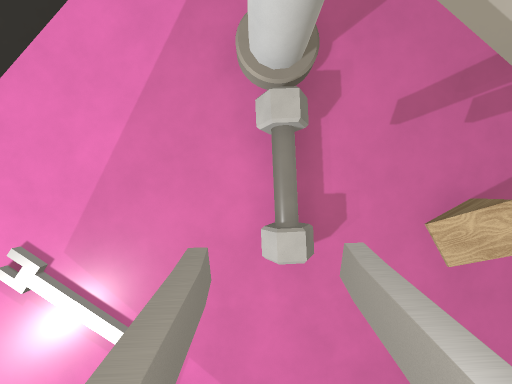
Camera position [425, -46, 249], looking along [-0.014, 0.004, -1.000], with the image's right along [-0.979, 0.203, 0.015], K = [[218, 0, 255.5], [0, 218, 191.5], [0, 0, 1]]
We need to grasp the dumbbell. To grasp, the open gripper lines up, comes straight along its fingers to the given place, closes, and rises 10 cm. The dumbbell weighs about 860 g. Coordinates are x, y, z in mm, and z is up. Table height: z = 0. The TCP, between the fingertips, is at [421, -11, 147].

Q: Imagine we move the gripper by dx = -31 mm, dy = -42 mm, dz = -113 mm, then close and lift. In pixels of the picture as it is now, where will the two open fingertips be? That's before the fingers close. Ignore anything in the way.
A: [254, 178] and [317, 176]

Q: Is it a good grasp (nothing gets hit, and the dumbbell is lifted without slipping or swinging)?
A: No.
